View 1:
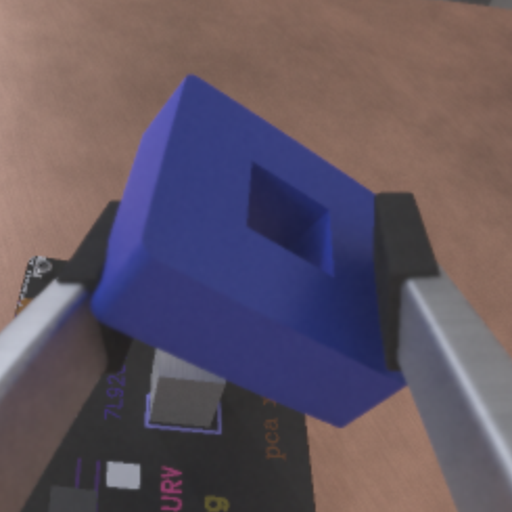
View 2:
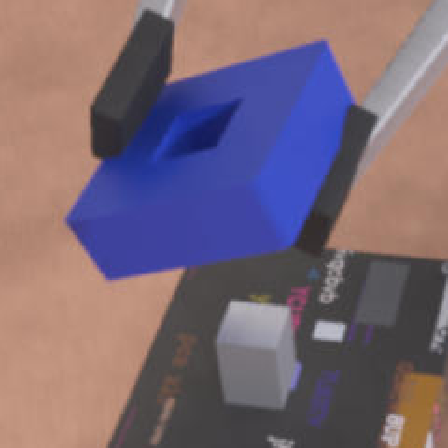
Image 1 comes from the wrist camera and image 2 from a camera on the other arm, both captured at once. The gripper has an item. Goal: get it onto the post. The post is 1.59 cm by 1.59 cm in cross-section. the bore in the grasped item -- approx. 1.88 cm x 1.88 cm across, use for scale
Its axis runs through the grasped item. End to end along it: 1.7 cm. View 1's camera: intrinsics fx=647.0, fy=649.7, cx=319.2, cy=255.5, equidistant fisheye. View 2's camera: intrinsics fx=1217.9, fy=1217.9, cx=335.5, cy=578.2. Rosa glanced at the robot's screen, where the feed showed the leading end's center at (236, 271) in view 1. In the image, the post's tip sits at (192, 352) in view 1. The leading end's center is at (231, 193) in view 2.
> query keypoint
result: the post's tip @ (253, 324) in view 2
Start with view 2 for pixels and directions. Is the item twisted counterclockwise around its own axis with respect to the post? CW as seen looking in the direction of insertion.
no
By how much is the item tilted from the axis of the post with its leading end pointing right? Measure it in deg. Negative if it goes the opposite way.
21
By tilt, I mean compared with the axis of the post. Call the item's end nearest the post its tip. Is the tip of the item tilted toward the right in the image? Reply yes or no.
yes
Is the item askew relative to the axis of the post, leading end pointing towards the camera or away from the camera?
towards
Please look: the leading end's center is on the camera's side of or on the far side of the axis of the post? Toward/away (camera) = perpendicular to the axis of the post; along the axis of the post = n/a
far side
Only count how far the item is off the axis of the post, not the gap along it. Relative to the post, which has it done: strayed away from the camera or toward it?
away
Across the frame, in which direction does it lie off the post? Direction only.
left
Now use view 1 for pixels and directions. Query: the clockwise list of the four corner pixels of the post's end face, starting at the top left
(161, 321), (224, 329), (225, 383), (158, 376)
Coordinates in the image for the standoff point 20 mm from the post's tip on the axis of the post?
(207, 299)
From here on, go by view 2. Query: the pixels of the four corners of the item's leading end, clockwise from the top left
(181, 147), (360, 103), (291, 249), (102, 283)
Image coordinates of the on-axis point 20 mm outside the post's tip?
(244, 262)
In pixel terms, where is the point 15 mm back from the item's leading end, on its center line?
(200, 139)
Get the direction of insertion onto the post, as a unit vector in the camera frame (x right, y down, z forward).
[0.05, 0.60, 0.80]
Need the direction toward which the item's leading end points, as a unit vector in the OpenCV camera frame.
[0.41, 0.60, 0.68]
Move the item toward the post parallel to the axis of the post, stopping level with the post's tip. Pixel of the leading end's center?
(247, 309)
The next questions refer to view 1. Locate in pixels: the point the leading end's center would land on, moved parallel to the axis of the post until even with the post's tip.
(204, 371)
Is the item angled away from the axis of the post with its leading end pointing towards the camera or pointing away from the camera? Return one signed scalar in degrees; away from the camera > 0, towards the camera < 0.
-5
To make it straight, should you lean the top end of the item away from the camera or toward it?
toward
